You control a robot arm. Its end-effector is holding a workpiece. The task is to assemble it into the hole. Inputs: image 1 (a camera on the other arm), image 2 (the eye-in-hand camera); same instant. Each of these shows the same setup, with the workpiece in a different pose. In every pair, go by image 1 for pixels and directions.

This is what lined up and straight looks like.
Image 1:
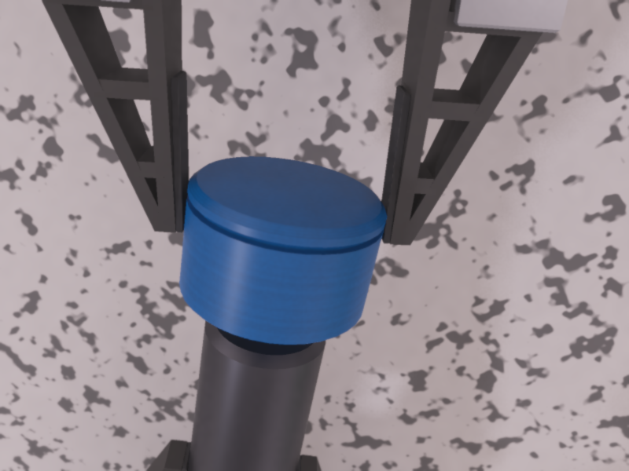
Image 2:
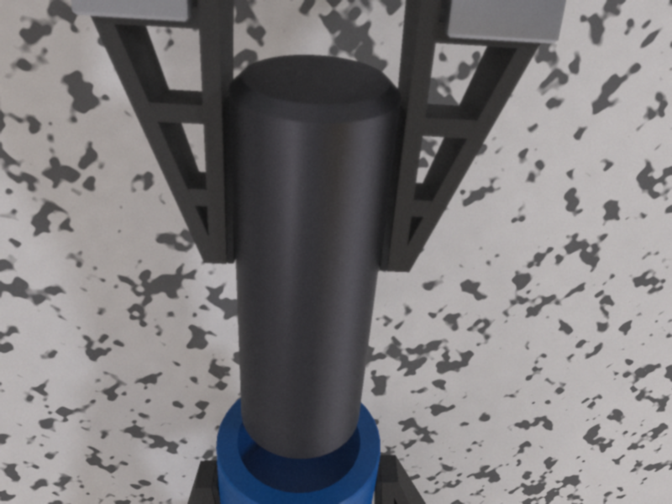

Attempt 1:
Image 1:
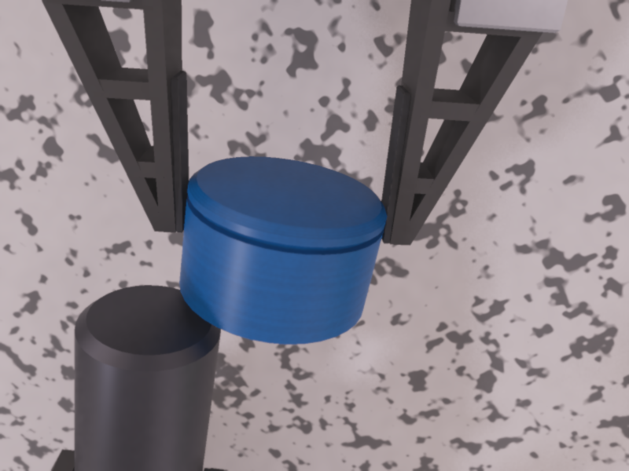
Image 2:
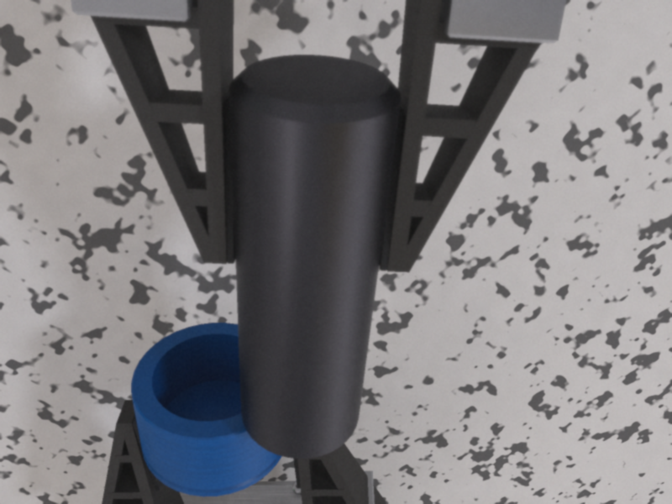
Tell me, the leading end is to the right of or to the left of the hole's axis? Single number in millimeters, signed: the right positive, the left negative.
-24.1
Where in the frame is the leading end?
(151, 316)
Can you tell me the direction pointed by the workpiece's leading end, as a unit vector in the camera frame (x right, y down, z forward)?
[0.17, -0.89, -0.41]

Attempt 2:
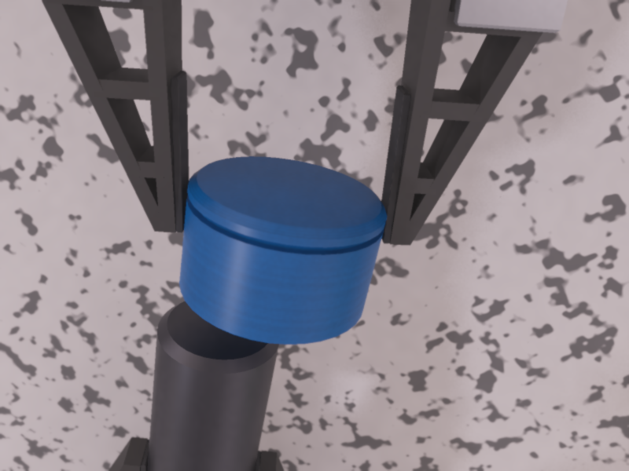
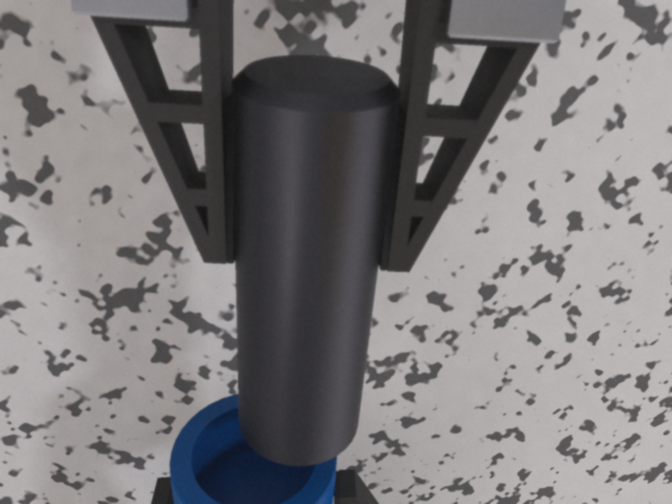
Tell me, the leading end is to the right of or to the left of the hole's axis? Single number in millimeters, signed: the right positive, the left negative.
-10.3
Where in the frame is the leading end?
(220, 324)
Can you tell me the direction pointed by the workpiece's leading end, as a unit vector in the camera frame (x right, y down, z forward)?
[0.18, -0.88, -0.45]
